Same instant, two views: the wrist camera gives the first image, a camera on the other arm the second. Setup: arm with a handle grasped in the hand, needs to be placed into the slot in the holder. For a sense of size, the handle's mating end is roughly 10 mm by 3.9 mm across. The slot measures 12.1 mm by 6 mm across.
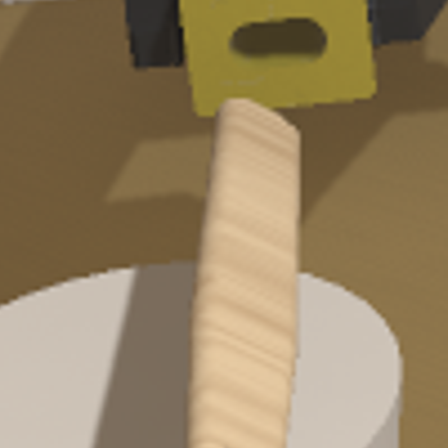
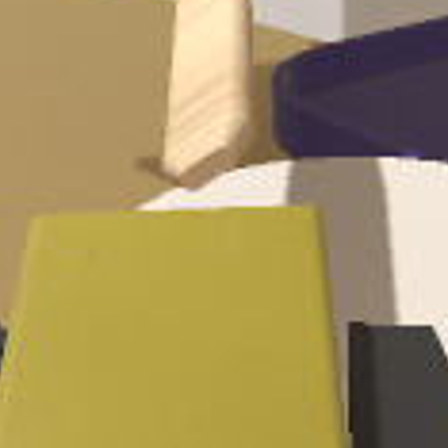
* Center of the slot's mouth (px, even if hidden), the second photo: (181, 301)
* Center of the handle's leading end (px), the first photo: (259, 116)
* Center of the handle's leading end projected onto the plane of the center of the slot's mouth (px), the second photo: (206, 310)
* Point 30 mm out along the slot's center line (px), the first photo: (274, 122)
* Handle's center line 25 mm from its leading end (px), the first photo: (253, 199)
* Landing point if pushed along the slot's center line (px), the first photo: (263, 52)
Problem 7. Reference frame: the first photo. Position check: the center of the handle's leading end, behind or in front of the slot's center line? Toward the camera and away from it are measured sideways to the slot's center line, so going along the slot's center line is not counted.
Behind
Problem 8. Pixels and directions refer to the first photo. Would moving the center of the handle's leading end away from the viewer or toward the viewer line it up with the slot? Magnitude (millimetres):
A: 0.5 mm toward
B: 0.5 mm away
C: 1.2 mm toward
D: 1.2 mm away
C
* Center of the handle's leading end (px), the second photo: (208, 168)
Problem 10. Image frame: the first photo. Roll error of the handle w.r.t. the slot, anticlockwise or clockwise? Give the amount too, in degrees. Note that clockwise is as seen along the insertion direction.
Clockwise, 35.3°
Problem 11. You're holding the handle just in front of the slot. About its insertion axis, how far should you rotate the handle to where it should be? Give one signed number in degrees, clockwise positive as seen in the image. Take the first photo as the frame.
-35.3°
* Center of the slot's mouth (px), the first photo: (278, 43)
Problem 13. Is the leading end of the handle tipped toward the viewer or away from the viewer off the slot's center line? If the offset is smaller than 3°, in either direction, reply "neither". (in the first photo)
neither
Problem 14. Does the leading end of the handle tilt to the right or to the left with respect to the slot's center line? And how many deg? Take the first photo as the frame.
Right, 0.1°
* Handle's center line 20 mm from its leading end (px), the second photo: (210, 82)
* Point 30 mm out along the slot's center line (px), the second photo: (188, 135)
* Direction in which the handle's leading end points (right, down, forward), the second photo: [0.05, 0.37, -0.93]
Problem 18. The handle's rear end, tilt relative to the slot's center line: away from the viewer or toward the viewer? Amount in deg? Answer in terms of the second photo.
Away, 0.8°
